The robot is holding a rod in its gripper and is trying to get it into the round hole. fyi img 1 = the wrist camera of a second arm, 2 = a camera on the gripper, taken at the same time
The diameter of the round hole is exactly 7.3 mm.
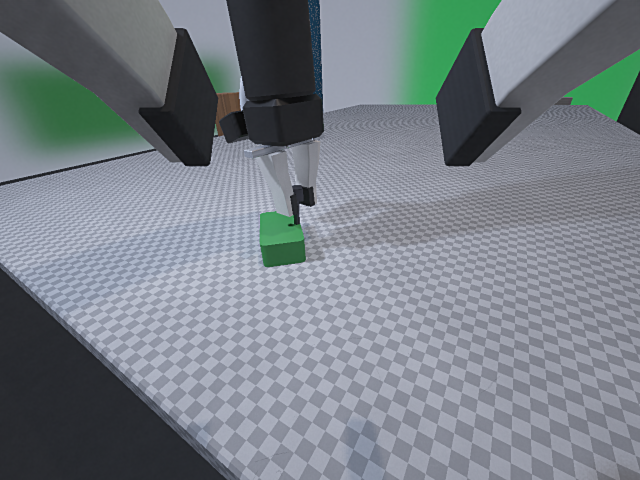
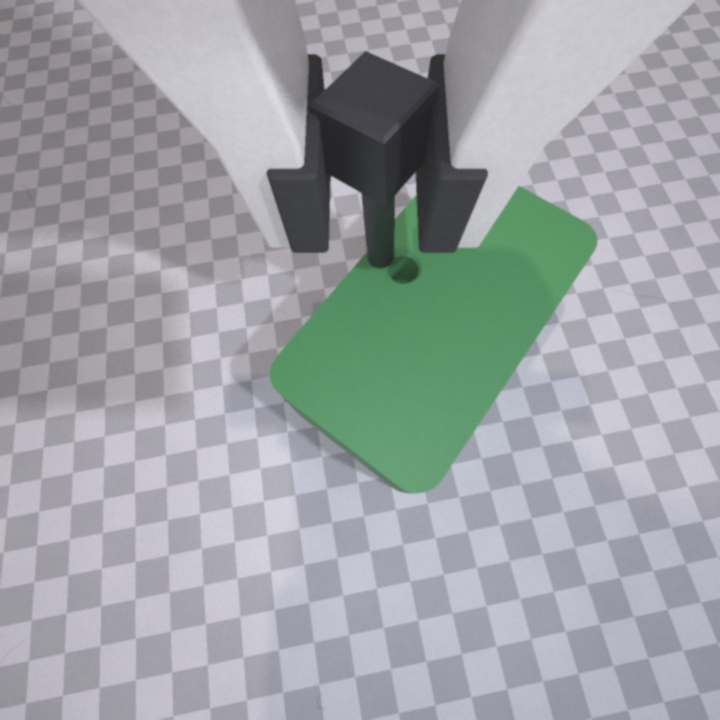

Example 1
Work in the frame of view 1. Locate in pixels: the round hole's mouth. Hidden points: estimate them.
(291, 224)
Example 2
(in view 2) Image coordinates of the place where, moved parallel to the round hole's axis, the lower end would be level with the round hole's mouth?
(380, 257)
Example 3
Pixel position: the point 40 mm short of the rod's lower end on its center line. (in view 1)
(295, 187)
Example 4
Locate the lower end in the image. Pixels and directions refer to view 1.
(296, 223)
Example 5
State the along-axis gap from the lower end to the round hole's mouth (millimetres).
0 mm
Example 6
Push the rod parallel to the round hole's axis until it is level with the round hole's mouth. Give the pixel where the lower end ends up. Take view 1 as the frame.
(296, 223)
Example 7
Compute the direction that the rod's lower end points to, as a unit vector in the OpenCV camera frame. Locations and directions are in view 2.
[0.07, 0.34, 0.94]
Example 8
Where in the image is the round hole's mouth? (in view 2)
(403, 267)
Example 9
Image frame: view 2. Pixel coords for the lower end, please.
(380, 256)
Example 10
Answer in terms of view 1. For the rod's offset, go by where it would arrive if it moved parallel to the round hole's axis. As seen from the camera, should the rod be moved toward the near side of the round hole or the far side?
near
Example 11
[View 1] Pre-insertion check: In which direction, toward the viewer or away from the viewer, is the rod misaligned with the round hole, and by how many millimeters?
Away from the viewer, 1 mm
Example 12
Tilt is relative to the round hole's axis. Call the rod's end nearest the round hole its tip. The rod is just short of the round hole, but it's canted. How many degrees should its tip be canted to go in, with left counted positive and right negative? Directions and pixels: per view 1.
-2.9°
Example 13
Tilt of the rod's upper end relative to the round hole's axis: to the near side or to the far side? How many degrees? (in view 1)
Far side, 0.5 deg
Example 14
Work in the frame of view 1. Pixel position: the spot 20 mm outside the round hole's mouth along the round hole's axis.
(289, 207)
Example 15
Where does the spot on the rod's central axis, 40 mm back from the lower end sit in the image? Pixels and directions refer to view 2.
(374, 93)
